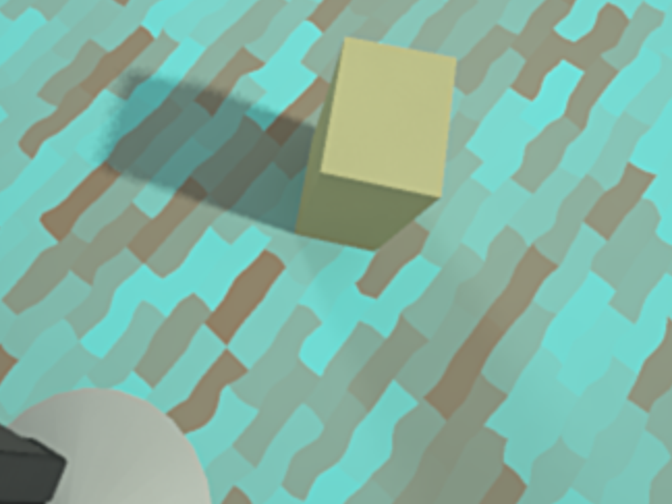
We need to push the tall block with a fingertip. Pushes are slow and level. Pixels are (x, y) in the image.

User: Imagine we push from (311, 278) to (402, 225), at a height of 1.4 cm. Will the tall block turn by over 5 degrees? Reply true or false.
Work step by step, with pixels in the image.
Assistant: In the image, it goes mostly right.
The center of mass is at (361, 160). Projected to the push's height, it's at (349, 181).
The push's line passes below the center of mass.
Pushing right, below the center of mass, turns it counterclockwise.
Answer: true
